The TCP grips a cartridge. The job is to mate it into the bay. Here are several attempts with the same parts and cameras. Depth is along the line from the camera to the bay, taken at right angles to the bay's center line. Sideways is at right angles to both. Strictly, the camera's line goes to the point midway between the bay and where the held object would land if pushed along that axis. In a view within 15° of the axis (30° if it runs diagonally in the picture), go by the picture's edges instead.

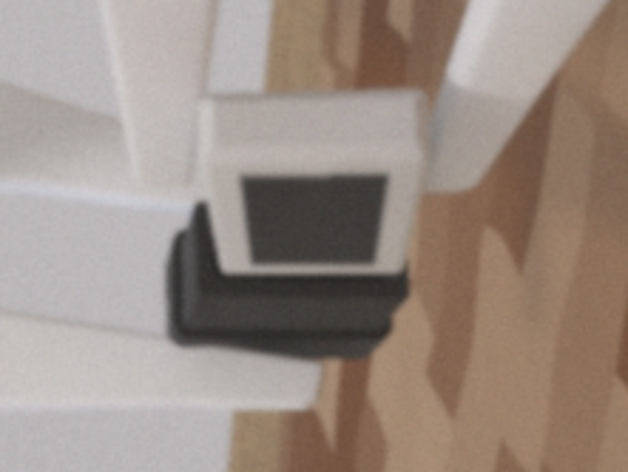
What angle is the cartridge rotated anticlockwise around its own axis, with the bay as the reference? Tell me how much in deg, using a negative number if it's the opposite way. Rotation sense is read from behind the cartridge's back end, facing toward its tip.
-1
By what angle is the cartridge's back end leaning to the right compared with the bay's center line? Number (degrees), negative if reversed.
-8
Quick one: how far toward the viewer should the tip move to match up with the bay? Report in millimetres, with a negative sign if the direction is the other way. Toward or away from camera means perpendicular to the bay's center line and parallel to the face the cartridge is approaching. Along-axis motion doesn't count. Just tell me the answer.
-2
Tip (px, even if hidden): [311, 246]

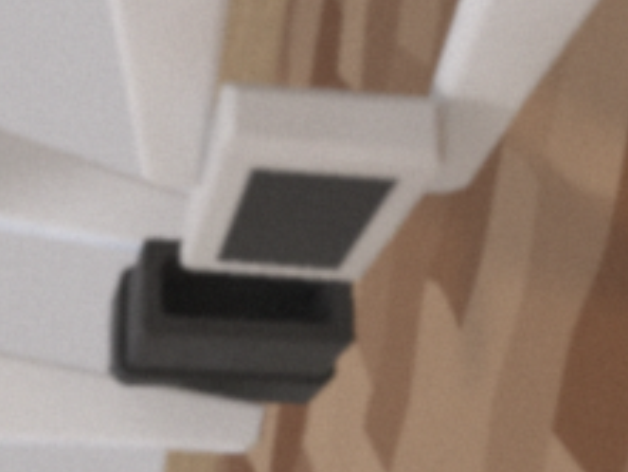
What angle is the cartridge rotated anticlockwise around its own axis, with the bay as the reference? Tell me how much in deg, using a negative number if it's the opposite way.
-2
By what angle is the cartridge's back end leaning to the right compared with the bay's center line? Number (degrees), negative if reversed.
-3
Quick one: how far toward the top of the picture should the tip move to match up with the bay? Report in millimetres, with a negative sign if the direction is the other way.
-3
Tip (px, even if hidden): [271, 247]

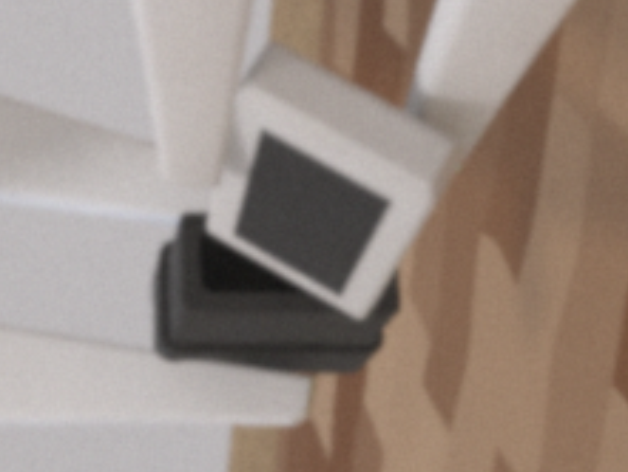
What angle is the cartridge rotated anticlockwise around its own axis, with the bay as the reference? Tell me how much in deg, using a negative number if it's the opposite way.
-32
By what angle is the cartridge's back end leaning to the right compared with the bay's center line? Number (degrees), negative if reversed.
-2
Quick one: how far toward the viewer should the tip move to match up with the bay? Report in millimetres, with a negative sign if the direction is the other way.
0
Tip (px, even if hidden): [296, 253]

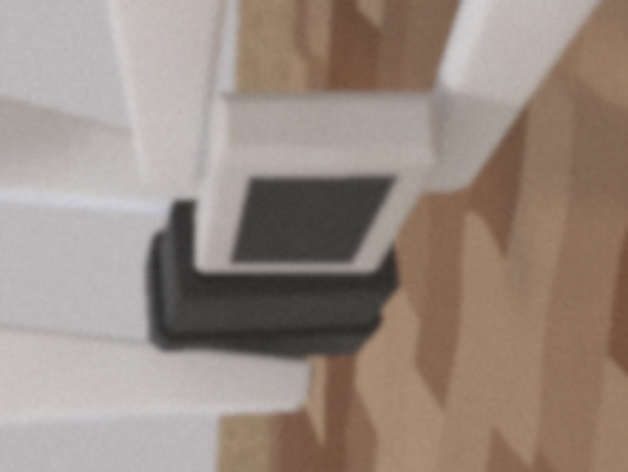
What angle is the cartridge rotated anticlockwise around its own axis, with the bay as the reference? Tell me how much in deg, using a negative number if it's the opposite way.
-3
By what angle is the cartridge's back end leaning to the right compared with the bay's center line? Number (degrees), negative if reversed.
-2
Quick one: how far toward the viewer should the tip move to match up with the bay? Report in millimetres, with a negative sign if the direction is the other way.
0
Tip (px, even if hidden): [285, 244]

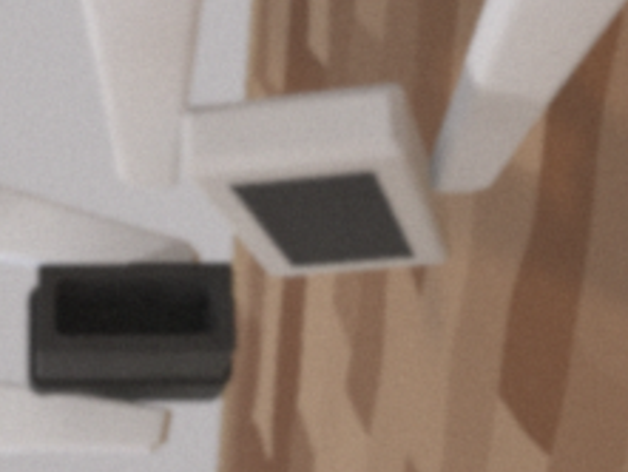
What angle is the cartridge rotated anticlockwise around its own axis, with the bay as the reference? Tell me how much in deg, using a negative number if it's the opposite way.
-1
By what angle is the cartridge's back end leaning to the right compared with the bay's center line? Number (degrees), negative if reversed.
-18
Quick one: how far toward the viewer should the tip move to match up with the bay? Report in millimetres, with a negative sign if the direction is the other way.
13
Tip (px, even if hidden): [357, 243]

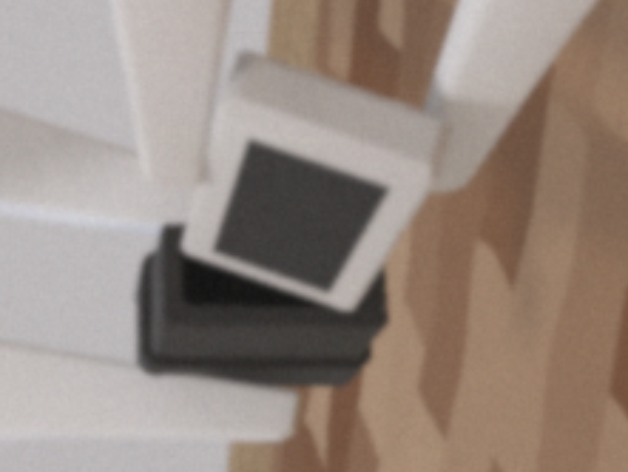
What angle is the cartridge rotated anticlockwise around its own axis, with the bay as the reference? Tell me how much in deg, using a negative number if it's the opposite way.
-20
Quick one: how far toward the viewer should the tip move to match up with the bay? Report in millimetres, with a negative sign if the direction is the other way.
2
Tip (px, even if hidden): [273, 258]

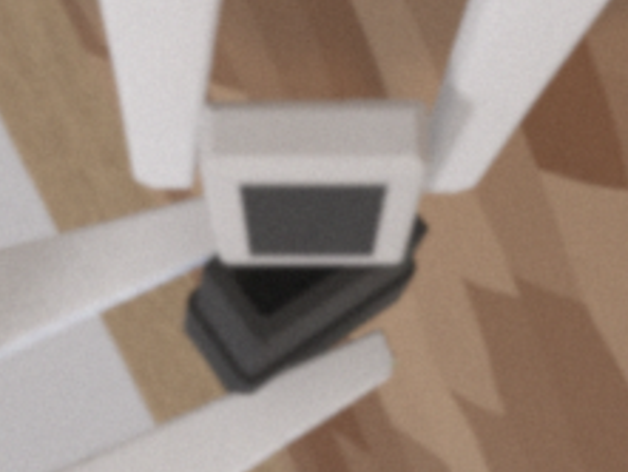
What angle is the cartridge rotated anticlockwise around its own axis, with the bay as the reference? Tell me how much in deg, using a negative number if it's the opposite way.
-36
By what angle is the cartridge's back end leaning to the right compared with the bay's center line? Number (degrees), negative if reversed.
-4
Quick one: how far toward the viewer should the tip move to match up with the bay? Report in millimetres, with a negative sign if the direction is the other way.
-2
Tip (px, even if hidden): [310, 235]

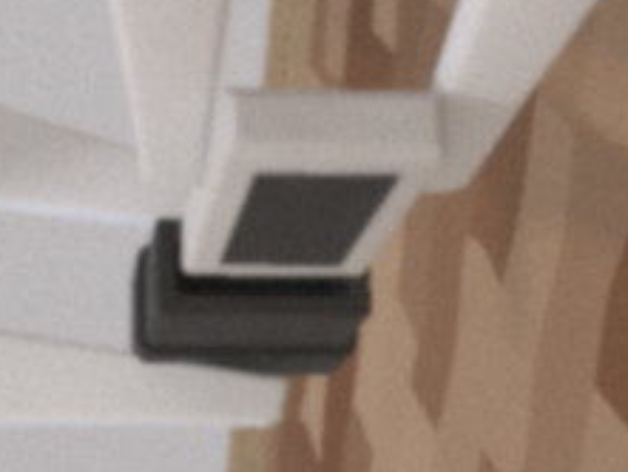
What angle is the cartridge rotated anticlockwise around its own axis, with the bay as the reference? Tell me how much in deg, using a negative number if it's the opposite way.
0
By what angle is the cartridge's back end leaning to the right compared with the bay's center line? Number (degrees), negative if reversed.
0
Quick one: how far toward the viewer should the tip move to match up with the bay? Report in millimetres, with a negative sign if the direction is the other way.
0
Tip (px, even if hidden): [272, 247]
